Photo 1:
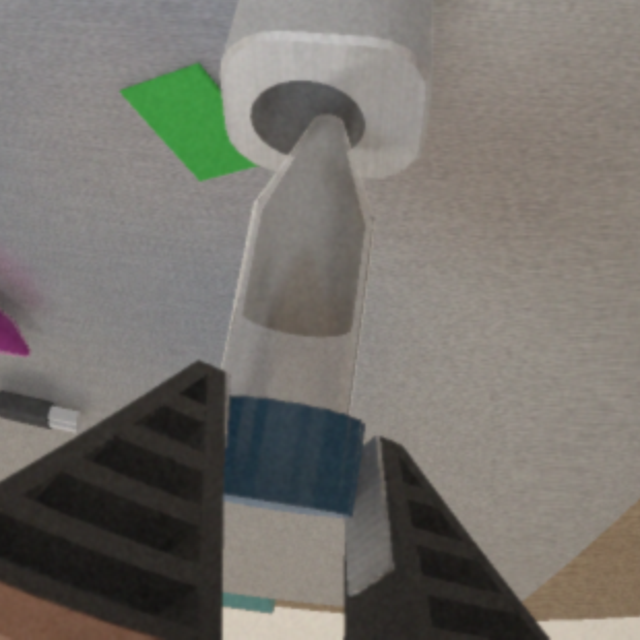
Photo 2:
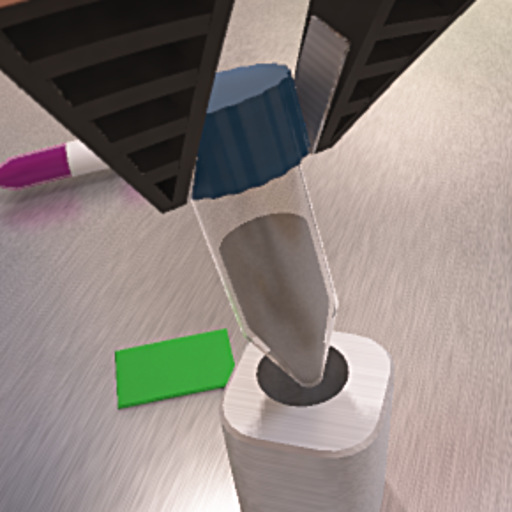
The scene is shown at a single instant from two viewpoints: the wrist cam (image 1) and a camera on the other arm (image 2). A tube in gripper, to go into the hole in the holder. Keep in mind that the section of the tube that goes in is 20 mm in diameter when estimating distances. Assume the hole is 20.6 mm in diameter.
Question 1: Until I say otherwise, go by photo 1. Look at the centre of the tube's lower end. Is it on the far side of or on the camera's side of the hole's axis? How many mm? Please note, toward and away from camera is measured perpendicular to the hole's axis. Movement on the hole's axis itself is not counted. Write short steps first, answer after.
Photo 1: leading end at [328, 121], hole at [307, 122]
Photo 2: leading end at [310, 379], hole at [302, 371]
Let g be the gap along the axis, d the offset away from photo 1's camera, and s the offset to the right in photo 1
s ≈ 3.7 mm
In photo 1 it looks -0.6 mm out along the axis: 0.73 g + 0.68 d - 0.01 s = -0.6
In photo 2 it looks 1.7 mm across the axis (right is positive): -0.92 d - 0.39 s = 1.7
Solving: g = 2.4 mm, d = -3.4 mm
So: 3.4 mm to the camera's side
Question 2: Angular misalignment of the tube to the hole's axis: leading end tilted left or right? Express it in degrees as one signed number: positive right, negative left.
1
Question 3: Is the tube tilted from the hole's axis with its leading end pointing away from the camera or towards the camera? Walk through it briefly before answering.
If it were straight, the tube would be seen about 47° from end-on
It's seen about 60° from end-on
Its back end leans 60 - 47 = 13° away from the camera, so its leading end points towards the camera
So: towards
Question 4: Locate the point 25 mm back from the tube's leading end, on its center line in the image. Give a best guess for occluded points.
[307, 256]
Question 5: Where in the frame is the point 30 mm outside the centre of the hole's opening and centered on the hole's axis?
[284, 261]
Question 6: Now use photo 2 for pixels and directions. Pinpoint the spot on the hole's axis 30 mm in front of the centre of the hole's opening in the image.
[297, 262]
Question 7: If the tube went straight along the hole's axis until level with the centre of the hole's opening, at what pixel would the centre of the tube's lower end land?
[311, 386]
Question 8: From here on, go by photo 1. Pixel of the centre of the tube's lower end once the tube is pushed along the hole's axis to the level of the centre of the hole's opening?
[330, 112]
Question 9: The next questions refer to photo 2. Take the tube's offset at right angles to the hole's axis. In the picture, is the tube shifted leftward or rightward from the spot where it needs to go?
It's shifted rightward.
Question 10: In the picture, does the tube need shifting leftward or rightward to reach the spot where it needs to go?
It needs shifting leftward.
